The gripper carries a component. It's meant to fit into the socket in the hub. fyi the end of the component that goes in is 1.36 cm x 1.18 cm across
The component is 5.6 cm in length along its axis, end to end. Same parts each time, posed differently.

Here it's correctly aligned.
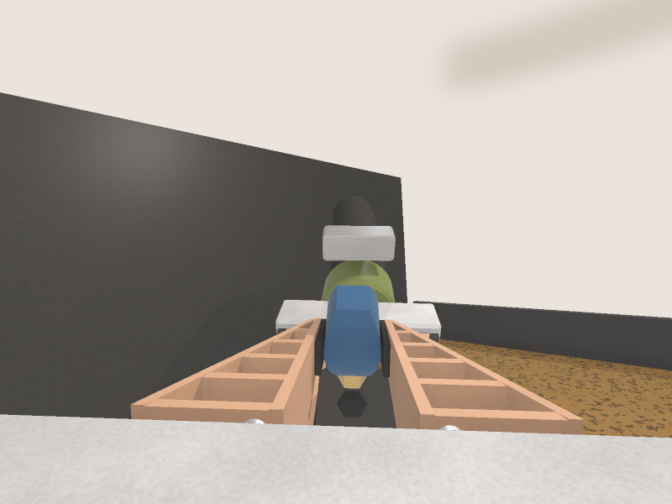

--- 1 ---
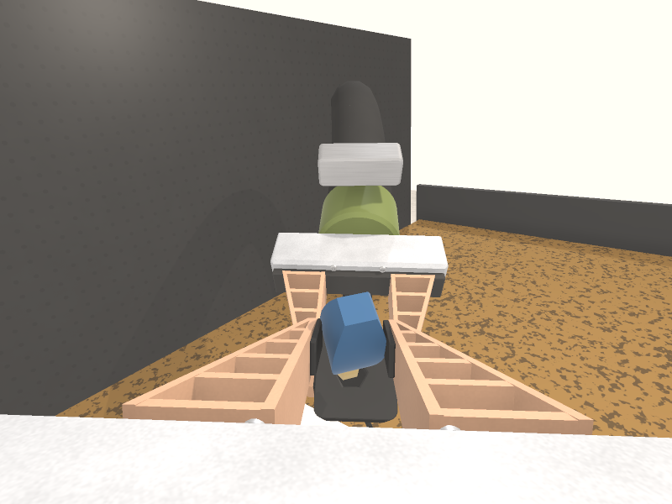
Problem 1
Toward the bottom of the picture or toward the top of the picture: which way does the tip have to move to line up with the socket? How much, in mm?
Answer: 0.8 mm down
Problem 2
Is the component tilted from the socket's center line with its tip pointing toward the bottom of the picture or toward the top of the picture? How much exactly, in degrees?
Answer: 11 deg down
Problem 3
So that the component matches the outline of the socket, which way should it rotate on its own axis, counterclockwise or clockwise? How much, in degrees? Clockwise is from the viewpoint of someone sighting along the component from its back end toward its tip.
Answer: 16 deg clockwise
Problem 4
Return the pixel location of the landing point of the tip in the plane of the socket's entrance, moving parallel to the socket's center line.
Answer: [346, 370]

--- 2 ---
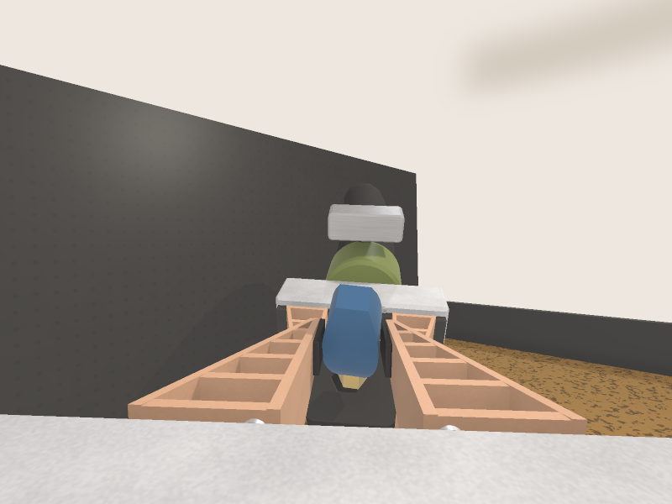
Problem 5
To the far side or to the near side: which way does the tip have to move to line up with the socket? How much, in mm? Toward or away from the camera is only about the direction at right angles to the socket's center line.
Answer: 2.9 mm to the far side
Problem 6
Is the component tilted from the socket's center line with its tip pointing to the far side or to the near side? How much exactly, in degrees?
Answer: 0 deg
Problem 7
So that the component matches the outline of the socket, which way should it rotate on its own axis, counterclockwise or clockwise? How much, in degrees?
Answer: 4 deg counterclockwise
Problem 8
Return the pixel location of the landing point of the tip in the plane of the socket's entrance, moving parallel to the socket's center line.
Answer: [352, 383]

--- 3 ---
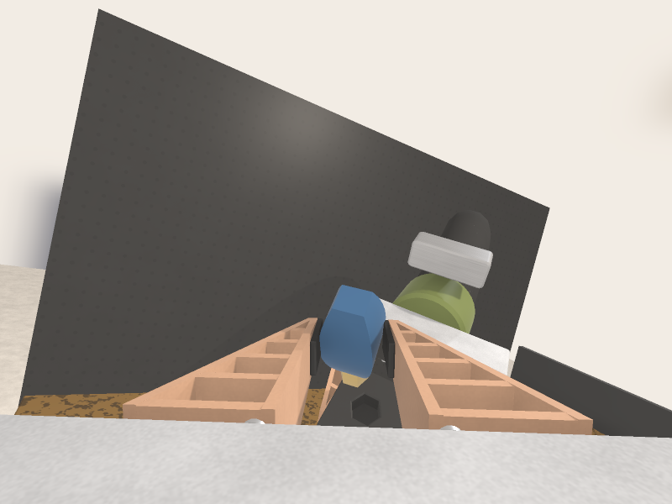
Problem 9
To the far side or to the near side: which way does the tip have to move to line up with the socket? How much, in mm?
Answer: 4.8 mm to the near side
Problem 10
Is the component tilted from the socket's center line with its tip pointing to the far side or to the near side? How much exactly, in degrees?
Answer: 3 deg to the far side
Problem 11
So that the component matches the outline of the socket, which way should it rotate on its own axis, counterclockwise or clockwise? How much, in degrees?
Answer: 9 deg clockwise
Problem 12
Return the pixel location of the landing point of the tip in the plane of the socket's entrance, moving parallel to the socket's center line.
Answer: [353, 398]

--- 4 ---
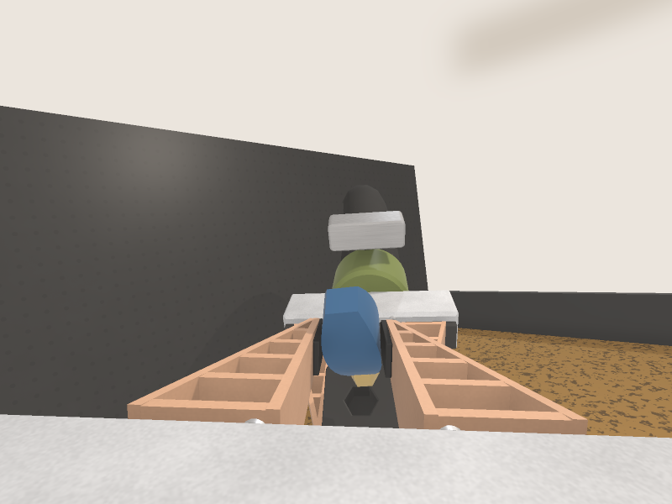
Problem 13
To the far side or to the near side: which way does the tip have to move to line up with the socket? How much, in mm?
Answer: 6.1 mm to the near side
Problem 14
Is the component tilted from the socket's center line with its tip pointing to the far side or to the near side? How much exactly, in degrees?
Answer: 1 deg to the far side
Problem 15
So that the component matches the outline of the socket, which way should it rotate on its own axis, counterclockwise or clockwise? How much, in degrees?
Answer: 0 deg
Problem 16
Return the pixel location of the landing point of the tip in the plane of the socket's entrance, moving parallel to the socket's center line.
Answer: [366, 386]

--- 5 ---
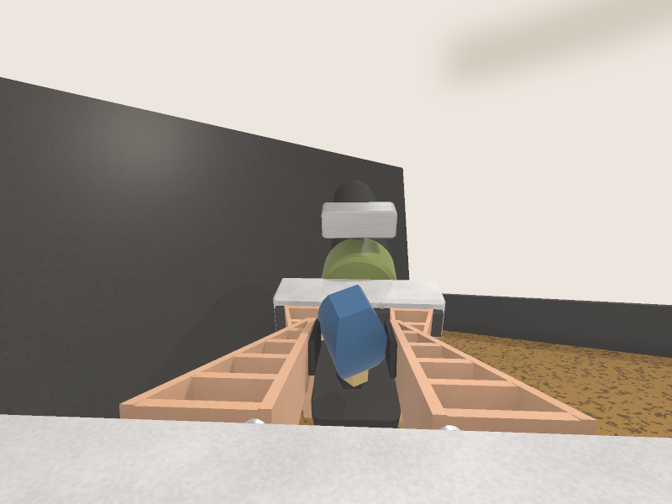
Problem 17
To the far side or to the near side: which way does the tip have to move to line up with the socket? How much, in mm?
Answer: 2.9 mm to the far side
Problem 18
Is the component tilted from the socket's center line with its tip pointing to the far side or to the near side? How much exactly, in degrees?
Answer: 3 deg to the far side
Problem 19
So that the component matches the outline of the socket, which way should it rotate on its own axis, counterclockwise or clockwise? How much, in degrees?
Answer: 24 deg clockwise
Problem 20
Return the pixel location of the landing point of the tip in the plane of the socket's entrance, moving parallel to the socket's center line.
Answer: [355, 380]

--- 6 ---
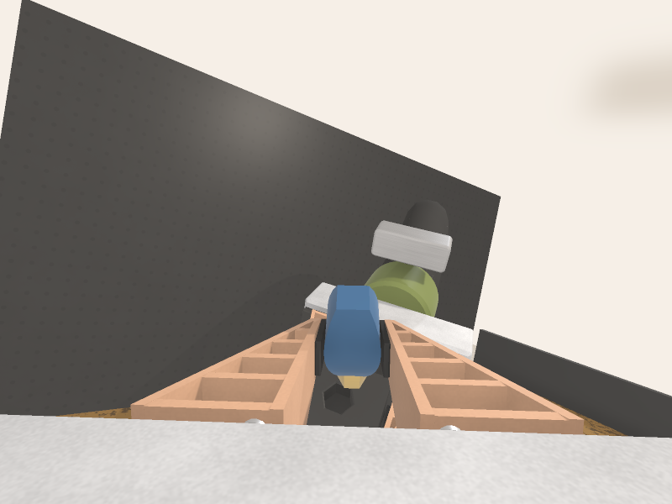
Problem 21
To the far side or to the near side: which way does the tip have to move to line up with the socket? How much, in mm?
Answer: 1.7 mm to the near side
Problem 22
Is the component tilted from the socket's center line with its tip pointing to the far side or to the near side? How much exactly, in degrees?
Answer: 0 deg
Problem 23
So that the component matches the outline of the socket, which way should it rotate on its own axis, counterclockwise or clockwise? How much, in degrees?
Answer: 19 deg clockwise
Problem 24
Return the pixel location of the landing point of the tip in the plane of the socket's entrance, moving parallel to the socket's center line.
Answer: [350, 394]

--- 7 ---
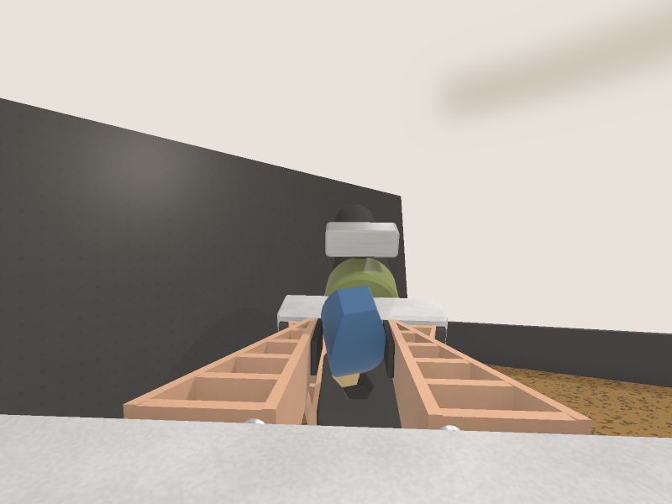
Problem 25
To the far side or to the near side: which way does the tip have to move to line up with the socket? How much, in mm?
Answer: 1.5 mm to the far side
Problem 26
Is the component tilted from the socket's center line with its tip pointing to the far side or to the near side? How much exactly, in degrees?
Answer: 6 deg to the far side
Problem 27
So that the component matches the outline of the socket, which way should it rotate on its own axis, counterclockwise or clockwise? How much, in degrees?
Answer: 15 deg clockwise
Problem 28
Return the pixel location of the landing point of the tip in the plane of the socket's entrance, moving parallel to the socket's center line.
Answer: [346, 387]
